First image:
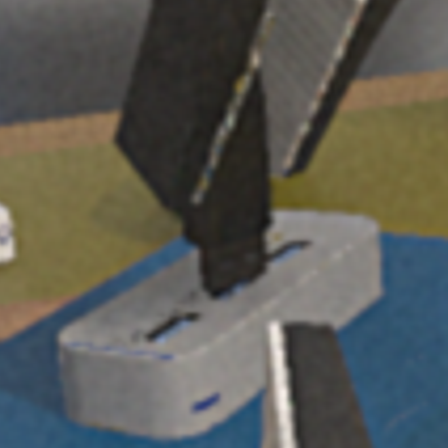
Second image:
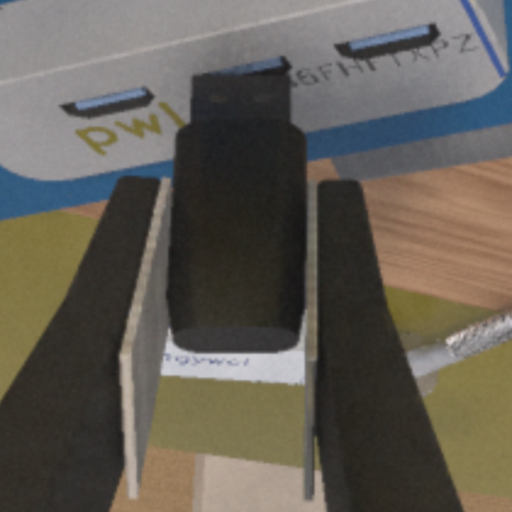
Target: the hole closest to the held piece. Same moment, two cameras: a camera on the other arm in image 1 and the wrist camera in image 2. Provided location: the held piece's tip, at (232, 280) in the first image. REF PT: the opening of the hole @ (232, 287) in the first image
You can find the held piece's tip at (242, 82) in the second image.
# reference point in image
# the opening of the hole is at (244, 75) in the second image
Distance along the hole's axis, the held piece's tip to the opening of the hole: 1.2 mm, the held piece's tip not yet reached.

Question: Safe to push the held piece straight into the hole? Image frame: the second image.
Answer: No. Twist the held piece 23° anticlockwise, as seen from its rear end. Then push it straight in.
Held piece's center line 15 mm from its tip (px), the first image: (226, 202)
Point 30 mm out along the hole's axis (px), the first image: (219, 128)
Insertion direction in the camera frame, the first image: [0.09, 0.95, 0.31]
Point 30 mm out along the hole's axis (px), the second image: (236, 267)
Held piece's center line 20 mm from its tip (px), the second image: (239, 205)
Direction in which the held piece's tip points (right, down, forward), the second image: [-0.01, -0.85, 0.52]
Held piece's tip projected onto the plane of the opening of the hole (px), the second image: (242, 75)
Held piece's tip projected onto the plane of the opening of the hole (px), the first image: (232, 286)
